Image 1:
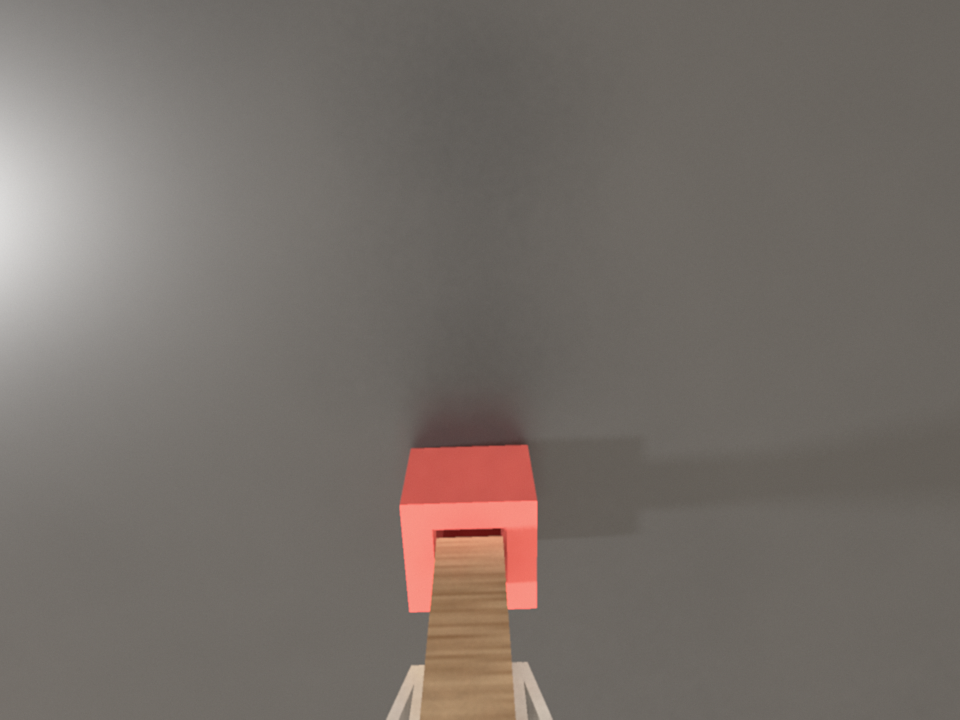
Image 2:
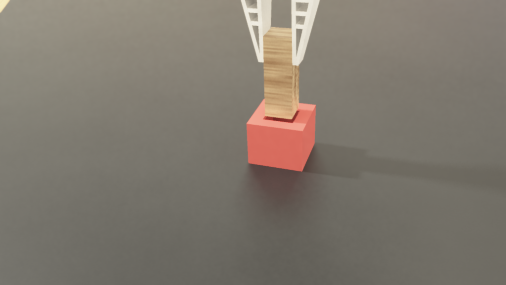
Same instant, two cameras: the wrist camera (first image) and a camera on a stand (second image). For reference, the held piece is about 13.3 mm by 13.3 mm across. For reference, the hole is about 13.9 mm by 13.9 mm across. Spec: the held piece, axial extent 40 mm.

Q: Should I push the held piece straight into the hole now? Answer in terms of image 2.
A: Yes. It's lined up and straight, so push it straight in.
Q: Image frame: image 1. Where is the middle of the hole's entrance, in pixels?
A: (470, 558)
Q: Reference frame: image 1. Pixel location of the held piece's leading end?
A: (470, 564)
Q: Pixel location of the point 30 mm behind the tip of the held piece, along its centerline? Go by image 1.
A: (469, 694)
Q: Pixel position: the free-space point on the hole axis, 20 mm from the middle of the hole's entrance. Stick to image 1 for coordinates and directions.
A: (470, 635)
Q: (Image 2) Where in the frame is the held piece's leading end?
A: (282, 111)
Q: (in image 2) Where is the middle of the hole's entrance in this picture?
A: (282, 114)
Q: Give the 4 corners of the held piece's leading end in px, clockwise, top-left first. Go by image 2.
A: (272, 103), (298, 107), (291, 119), (264, 115)
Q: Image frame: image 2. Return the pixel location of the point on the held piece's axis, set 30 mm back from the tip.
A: (281, 53)
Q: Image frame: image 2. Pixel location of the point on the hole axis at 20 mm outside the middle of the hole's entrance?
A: (281, 76)
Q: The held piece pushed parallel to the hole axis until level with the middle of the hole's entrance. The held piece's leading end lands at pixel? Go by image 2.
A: (282, 114)
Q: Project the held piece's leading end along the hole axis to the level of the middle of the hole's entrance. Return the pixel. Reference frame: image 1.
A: (470, 558)
